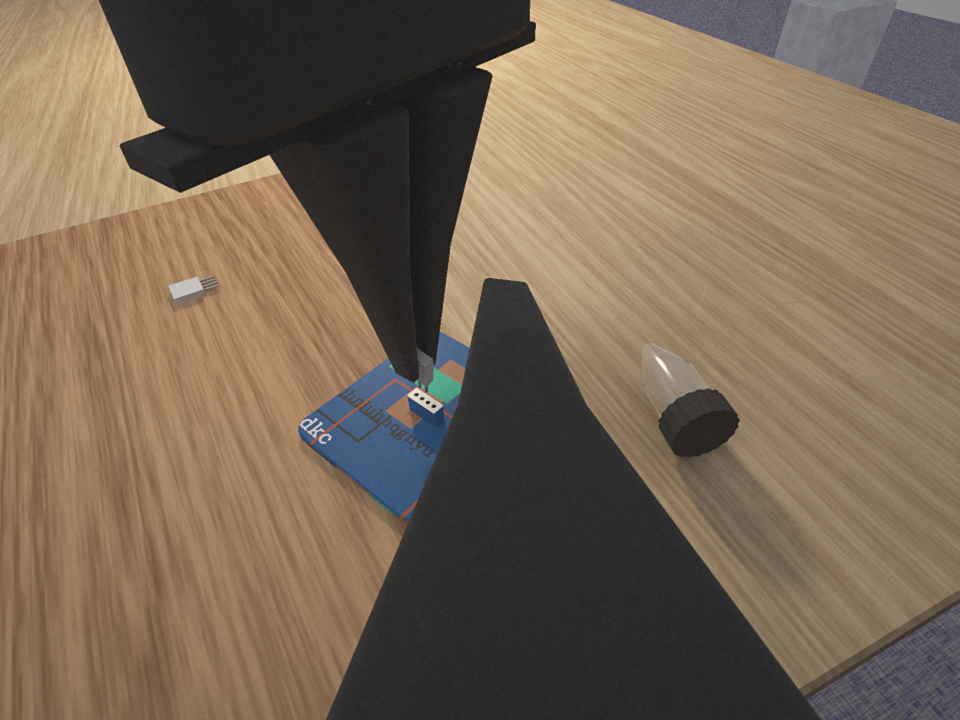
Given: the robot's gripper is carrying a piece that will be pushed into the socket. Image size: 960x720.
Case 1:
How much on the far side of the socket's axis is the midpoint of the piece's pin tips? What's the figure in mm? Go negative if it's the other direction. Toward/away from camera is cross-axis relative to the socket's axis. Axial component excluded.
2.5
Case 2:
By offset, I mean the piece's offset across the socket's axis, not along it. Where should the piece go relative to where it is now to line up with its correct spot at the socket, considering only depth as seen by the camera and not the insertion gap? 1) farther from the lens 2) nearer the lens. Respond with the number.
2
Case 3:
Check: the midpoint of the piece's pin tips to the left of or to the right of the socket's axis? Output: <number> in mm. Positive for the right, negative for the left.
-2.5
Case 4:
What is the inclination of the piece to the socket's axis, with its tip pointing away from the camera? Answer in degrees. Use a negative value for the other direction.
14
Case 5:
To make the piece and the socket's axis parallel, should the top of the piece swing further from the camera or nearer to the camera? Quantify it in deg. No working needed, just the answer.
Further, 14°
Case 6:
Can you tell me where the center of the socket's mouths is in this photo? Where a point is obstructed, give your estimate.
[425, 400]
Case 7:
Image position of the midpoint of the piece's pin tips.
[416, 384]
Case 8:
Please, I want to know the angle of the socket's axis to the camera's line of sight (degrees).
43°
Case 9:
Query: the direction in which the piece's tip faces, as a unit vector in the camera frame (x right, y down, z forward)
[-0.07, 0.54, 0.84]
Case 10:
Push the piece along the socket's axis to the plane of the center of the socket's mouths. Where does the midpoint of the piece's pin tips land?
[418, 397]
